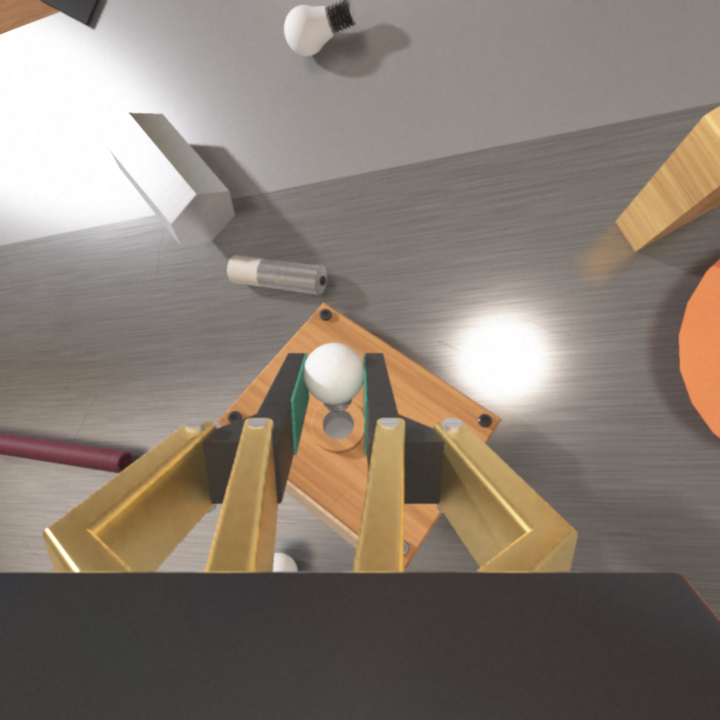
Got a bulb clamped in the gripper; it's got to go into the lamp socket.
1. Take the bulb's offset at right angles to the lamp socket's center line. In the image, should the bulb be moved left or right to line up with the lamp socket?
Left
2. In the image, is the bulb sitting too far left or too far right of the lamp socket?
Right
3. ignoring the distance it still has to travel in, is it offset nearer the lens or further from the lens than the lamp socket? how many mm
further from the lens, 5.9 mm
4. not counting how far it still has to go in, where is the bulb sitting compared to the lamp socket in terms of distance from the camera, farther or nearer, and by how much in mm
farther, 5.9 mm
